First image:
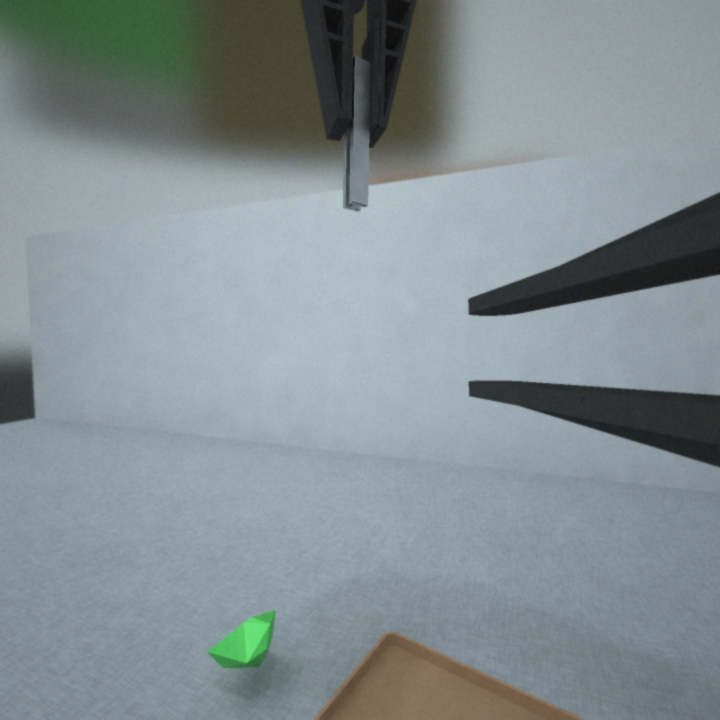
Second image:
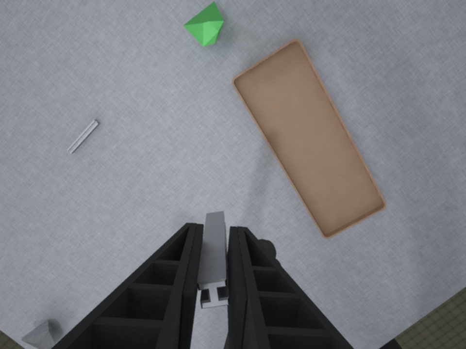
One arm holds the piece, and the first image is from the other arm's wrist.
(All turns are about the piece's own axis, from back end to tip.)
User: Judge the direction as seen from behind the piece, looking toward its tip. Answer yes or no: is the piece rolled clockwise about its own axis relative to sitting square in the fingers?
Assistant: no
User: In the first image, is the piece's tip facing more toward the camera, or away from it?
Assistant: toward
